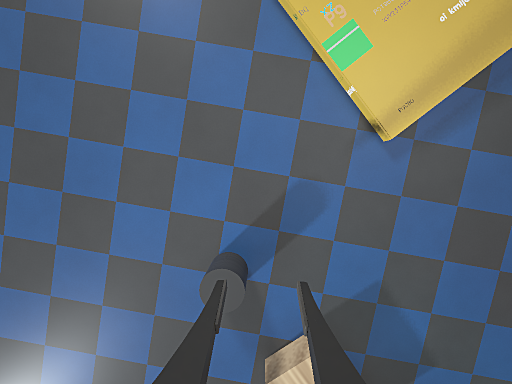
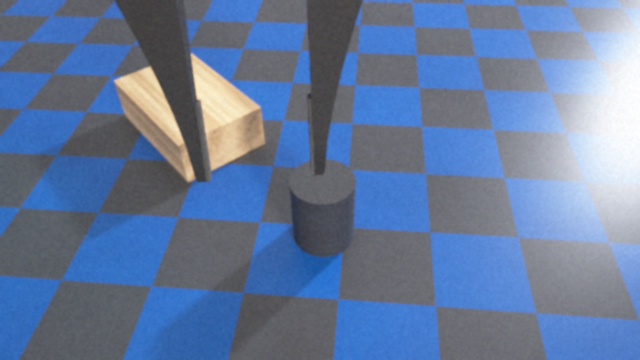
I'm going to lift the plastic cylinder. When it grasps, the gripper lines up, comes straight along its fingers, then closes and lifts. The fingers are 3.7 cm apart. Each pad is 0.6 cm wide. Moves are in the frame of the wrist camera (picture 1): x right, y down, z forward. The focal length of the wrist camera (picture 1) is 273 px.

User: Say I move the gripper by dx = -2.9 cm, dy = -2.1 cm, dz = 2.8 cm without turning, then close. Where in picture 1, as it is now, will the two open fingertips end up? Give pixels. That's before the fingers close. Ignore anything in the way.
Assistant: [185, 235] and [244, 236]

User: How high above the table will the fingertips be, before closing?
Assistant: 1.9 cm

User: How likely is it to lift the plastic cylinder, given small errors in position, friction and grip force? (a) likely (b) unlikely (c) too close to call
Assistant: b
